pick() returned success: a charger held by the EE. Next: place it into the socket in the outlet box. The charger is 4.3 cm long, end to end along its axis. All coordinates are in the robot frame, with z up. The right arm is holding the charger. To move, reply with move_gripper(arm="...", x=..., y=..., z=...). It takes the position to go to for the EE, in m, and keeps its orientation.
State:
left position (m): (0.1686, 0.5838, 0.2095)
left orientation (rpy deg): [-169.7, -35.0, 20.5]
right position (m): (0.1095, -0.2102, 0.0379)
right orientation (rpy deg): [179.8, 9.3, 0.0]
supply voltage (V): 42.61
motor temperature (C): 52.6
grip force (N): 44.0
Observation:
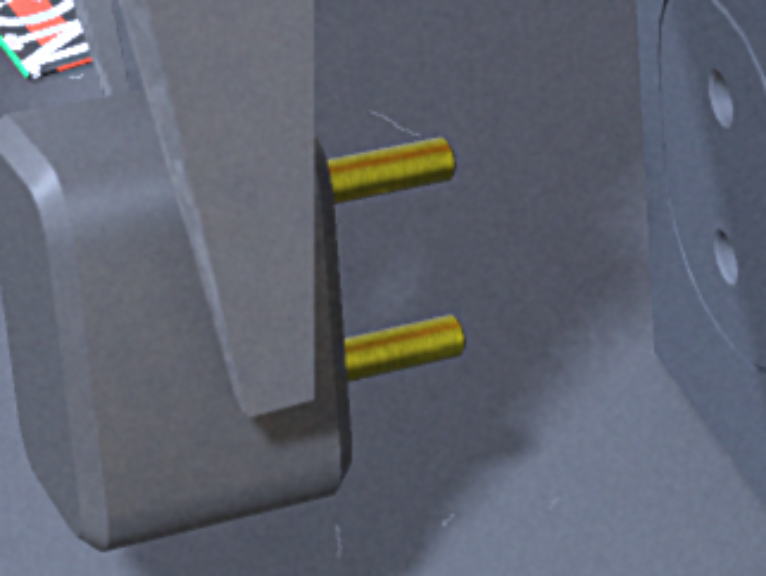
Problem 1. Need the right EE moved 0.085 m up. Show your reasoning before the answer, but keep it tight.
Now at (0.1095, -0.2102, 0.0379)
Move by (0.0000, 0.0000, 0.0850)
x: 0.1095 + 0.0000 = 0.1095
y: -0.2102 + 0.0000 = -0.2102
z: 0.0379 + 0.0850 = 0.1229
Answer: move_gripper(arm="right", x=0.1095, y=-0.2102, z=0.1229)
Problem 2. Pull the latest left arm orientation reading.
[-169.7, -35.0, 20.5]
